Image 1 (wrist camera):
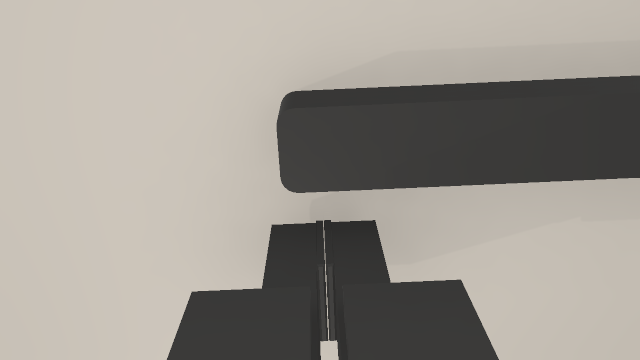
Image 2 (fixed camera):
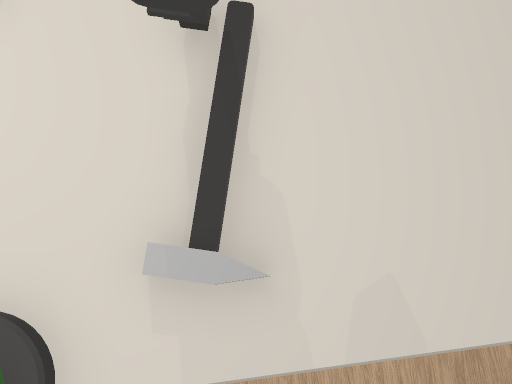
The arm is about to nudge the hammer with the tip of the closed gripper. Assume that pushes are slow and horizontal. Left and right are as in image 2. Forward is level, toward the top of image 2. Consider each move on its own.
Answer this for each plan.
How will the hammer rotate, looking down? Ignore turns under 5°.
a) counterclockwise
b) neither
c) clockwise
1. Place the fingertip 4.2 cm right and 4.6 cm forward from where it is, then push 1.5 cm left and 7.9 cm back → b
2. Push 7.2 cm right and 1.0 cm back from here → c
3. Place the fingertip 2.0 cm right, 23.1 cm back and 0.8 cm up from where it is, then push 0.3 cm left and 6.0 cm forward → a
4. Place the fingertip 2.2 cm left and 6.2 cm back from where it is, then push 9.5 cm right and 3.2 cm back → c
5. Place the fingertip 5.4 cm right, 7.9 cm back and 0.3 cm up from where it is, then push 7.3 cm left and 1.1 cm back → a
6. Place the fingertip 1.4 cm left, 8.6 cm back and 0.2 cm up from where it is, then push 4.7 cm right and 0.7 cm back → c
